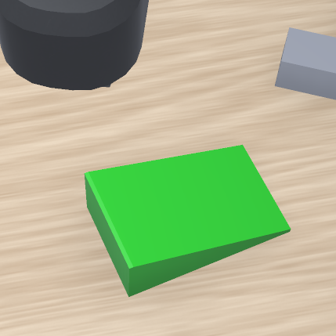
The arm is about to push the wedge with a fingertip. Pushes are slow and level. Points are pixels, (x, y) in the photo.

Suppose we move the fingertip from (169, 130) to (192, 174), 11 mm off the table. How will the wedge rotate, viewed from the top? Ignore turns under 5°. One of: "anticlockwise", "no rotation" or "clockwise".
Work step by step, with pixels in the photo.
In the photo, it goes mostly down.
The center of mass is at (166, 217).
The push's line passes right of the center of mass.
Pushing down, right of the center of mass, turns it clockwise.
Answer: clockwise
